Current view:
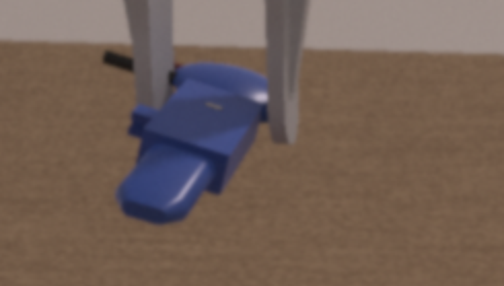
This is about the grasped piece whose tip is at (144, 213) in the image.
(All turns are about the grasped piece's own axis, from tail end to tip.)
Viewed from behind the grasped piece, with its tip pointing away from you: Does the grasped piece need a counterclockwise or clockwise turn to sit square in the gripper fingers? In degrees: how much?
Clockwise, 17°

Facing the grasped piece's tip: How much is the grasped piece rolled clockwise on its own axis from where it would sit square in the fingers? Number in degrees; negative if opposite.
+17

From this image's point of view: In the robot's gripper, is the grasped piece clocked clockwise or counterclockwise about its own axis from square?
Clockwise

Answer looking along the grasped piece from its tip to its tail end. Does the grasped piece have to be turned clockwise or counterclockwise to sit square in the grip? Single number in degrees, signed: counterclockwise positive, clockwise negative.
+17
